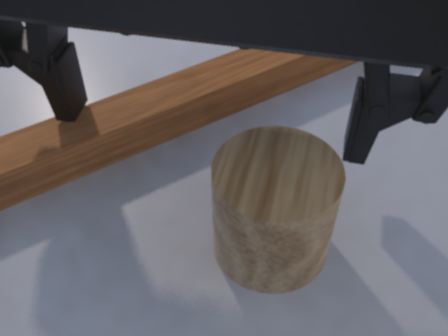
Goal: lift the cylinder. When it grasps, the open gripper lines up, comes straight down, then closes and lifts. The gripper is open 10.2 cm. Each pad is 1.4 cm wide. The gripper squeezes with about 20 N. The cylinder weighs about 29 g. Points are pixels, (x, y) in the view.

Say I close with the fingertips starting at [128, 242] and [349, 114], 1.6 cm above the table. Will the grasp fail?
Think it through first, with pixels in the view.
Way in: clear.
The fingers overlap it by 2.2 cm from their tips.
They meet a corner or a slope.
That's too steep for friction to hold.
Answer: Yes
